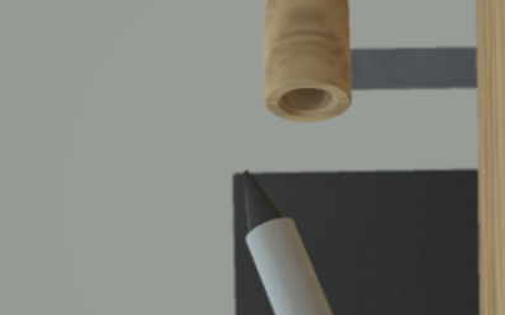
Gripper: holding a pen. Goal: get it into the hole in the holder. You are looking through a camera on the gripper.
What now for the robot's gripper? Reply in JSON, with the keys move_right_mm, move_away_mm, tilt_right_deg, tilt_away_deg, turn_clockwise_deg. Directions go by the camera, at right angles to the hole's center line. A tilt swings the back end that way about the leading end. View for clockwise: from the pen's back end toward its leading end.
{"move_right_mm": 11.2, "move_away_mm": 11.6, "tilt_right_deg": -21, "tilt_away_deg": 0, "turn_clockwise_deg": 0}
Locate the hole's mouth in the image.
(307, 102)
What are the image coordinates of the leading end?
(245, 171)
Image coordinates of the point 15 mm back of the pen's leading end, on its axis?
(276, 247)
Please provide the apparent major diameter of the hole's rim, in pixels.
50
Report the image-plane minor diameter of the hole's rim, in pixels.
24
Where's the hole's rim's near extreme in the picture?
(308, 90)
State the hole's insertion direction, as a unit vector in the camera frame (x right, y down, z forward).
[-0.02, -0.91, 0.40]
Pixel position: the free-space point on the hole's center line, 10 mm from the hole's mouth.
(308, 149)
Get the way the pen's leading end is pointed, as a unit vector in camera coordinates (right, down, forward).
[-0.37, -0.85, 0.36]
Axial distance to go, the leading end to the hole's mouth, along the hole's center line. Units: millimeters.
20.0 mm
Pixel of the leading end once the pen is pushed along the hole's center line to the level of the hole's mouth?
(247, 70)
